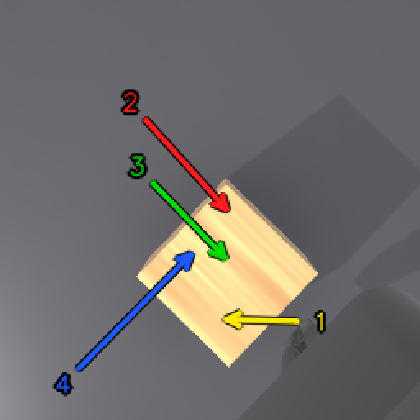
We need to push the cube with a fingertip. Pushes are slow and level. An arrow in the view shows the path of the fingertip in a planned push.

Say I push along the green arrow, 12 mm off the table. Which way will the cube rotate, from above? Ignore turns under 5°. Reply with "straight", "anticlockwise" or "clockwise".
straight
